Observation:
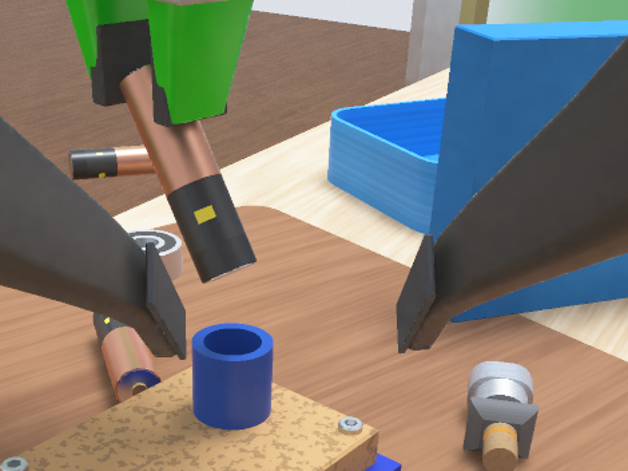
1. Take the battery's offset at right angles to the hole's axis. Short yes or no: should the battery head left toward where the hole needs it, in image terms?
No

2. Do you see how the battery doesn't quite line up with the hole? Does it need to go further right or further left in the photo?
It needs to go further right.

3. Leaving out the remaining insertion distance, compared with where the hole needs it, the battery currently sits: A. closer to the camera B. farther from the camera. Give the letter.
A

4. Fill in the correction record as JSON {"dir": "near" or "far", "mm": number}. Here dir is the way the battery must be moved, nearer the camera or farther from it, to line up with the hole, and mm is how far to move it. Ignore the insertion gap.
{"dir": "far", "mm": 4.9}

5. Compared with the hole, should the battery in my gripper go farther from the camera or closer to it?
It should go farther from the camera.

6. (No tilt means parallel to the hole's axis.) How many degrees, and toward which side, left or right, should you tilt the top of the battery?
23.3 degrees, right

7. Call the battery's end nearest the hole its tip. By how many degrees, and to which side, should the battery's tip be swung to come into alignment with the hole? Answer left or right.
23.3 degrees, left

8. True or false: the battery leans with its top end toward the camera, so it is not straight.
False

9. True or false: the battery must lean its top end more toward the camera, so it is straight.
True

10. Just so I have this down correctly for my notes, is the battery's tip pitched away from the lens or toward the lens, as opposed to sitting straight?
Toward
